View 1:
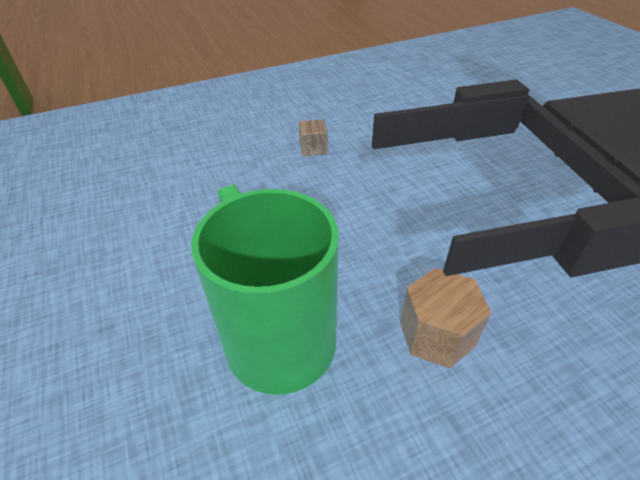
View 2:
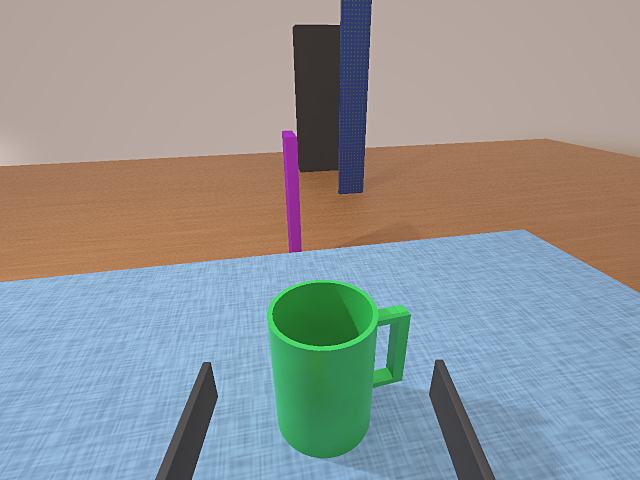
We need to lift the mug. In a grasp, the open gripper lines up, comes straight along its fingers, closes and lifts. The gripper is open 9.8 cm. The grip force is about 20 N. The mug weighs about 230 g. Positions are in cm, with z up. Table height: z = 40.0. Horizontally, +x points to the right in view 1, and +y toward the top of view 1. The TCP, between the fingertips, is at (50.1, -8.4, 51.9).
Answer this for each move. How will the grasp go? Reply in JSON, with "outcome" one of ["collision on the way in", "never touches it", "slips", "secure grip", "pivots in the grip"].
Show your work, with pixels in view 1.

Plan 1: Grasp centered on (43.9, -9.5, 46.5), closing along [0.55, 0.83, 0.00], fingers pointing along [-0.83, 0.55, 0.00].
Open fingertips: (229, 335) and (332, 223)
Their height above the table: 6.5 cm
Way in: clear.
The fingers overlap it by 3.3 cm from their tips.
Width at the pads: 7.2 cm
Once gripped, the pads press on it about 10° from head-on.
Weight: about 230 g
Center of mass: (270, 294)
The pads can hold that.
Answer: {"outcome": "secure grip"}
